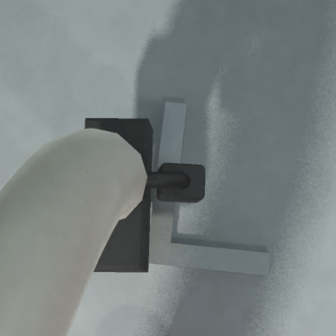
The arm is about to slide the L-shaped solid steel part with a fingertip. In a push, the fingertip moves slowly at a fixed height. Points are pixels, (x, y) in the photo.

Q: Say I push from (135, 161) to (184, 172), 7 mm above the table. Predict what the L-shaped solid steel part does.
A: It slides, and turns clockwise by about 20° (seen from above).

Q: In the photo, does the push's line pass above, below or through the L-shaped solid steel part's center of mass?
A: Above it

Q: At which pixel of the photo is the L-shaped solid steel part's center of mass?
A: (186, 211)

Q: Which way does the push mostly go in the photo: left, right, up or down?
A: right
